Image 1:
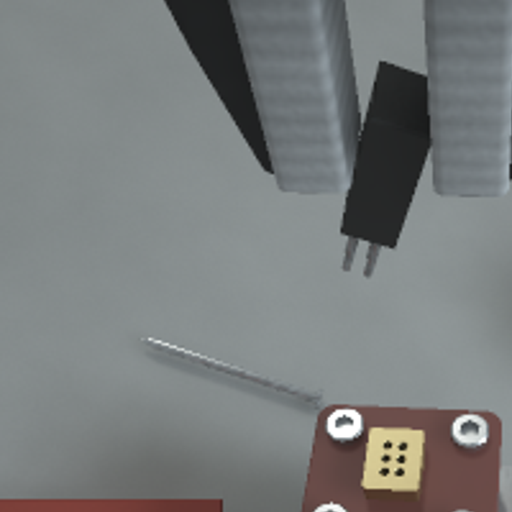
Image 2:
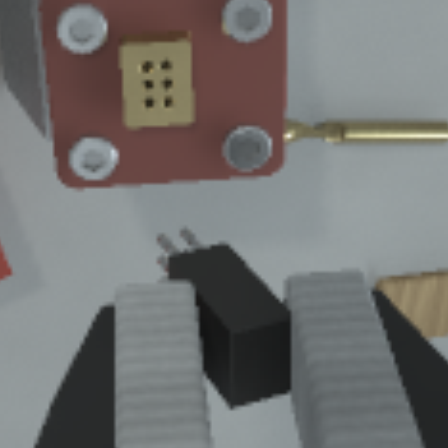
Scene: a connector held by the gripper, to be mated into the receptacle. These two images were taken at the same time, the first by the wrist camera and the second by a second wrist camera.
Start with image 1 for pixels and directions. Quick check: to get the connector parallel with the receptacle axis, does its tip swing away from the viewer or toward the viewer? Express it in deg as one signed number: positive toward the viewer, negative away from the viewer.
5
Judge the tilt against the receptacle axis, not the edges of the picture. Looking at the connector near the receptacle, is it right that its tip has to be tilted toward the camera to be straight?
Yes
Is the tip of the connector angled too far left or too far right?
Too far left
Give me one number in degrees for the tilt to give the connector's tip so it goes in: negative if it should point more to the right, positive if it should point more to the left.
-19°
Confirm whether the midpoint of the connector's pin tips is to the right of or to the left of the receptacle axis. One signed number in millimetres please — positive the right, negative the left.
0.0
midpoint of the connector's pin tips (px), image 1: (359, 254)
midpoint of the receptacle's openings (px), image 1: (393, 458)
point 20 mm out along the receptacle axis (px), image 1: (381, 385)
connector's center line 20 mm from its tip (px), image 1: (403, 107)
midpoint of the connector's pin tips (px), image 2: (173, 256)
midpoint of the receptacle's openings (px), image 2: (157, 85)
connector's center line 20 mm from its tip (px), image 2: (257, 357)
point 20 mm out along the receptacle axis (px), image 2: (163, 150)
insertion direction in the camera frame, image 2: [0.00, -0.56, 0.83]
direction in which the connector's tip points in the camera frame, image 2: [-0.33, -0.51, 0.80]
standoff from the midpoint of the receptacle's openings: 45.1 mm
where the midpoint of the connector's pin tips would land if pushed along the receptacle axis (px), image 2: (157, 85)
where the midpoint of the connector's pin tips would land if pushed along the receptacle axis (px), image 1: (393, 458)
